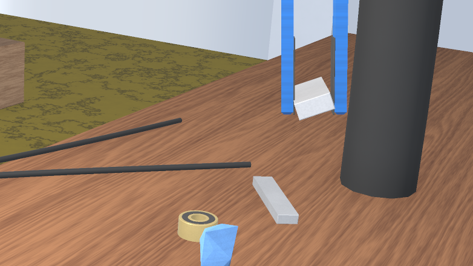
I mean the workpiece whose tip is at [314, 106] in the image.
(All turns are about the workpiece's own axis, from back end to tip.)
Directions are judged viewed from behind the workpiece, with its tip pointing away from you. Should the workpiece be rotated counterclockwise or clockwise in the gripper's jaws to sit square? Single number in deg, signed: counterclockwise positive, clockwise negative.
19
